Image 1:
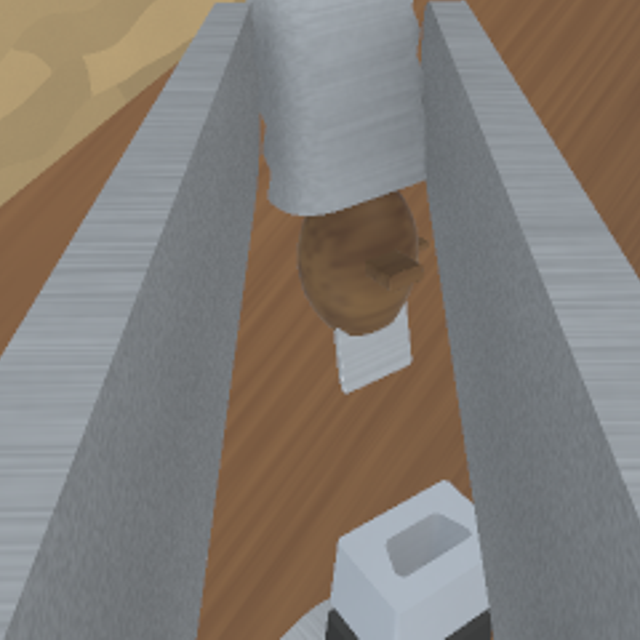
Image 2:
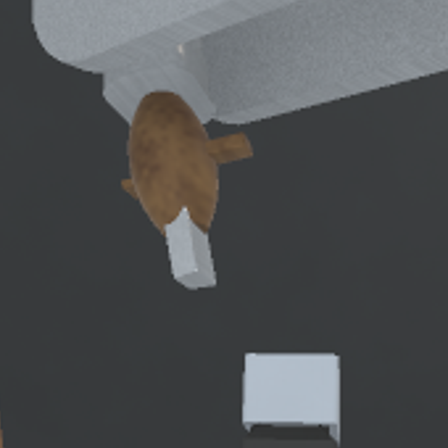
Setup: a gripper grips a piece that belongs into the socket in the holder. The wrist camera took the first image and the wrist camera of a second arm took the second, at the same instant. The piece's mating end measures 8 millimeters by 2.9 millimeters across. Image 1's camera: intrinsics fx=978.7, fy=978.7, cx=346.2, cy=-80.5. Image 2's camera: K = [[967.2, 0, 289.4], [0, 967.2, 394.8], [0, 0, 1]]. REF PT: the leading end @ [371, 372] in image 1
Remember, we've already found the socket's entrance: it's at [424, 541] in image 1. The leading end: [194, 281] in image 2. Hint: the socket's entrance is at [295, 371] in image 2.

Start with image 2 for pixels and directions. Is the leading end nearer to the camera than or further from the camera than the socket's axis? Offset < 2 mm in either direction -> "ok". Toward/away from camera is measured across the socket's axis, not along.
further
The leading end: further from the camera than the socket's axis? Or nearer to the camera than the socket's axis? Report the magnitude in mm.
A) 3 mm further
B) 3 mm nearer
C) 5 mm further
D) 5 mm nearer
A
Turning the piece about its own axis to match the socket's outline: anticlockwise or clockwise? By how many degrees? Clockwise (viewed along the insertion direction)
7 degrees anticlockwise
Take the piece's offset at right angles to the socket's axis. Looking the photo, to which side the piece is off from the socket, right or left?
Left
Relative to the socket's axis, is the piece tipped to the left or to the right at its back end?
left
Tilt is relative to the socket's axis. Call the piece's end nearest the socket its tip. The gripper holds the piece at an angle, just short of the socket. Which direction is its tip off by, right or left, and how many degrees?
Right, 13 degrees
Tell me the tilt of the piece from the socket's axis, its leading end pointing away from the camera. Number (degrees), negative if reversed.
5
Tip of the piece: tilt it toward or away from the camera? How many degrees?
Toward, 5°
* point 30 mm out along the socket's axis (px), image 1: [471, 245]
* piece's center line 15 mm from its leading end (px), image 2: [169, 144]
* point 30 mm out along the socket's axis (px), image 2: [304, 97]
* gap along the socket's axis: 10 mm
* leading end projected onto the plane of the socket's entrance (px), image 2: [189, 372]
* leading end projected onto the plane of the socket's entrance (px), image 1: [359, 457]
